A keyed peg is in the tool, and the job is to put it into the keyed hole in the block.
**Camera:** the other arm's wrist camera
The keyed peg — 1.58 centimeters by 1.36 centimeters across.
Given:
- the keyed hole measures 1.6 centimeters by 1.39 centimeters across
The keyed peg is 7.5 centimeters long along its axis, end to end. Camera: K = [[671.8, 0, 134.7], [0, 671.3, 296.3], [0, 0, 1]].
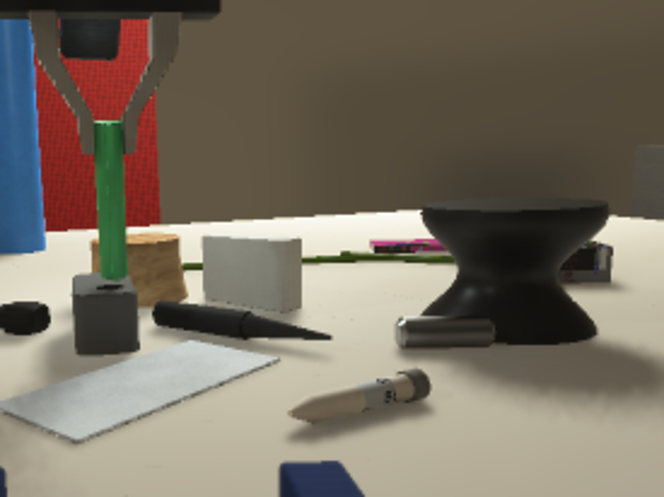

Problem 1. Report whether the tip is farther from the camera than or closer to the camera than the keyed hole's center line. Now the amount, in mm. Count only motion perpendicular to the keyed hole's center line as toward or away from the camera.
Can't tell exactly from this view: somewhere between 7.0 mm closer and 20.0 mm farther. A closer look or another angle would help.

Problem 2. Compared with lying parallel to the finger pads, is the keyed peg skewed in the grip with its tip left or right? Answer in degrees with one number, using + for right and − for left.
2

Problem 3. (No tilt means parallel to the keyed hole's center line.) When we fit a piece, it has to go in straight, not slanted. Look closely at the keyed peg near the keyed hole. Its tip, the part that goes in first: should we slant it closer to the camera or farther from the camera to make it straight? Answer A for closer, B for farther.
A

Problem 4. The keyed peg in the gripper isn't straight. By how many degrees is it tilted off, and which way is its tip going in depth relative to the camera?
10°, tip away from the camera

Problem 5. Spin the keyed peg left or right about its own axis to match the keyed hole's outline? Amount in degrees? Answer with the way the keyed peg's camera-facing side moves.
Unclear from this view: probably between 28 degrees left and 8 degrees right. A closer look or another angle would help.
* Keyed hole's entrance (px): [110, 287]
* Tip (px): [114, 275]
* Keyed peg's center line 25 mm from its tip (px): [112, 227]
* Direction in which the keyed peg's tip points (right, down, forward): [0.03, 0.93, 0.36]
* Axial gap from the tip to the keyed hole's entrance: 4.8 mm
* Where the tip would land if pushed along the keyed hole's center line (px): [114, 285]
